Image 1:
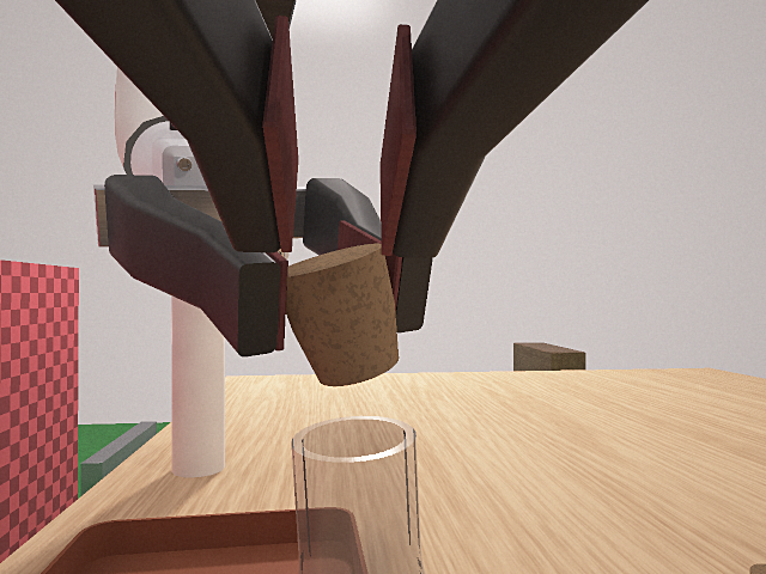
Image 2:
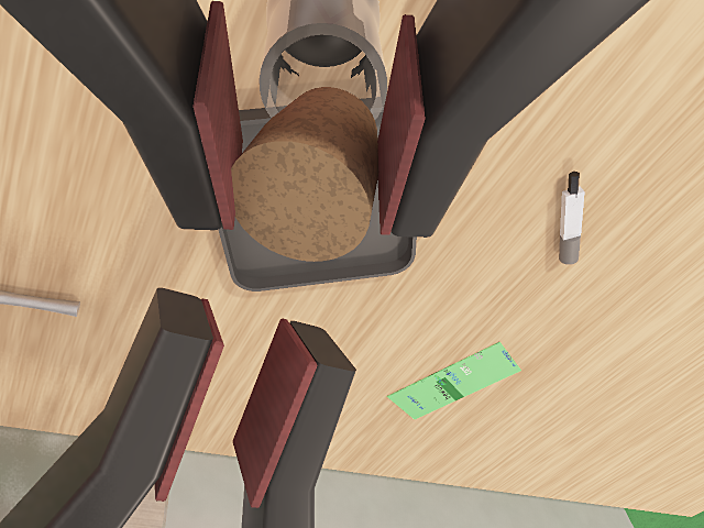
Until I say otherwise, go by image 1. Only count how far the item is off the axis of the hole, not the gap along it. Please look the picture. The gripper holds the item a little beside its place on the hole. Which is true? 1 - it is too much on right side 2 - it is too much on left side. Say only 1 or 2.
1
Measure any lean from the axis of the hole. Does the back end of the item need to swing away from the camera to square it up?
Yes
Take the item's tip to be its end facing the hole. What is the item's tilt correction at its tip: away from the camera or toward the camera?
The tip needs 6° toward the camera.
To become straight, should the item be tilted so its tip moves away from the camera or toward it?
It should be tilted so its tip moves toward the camera.
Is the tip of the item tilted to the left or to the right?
The tip is tilted to the right.
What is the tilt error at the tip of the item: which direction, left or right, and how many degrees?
Right, 12°
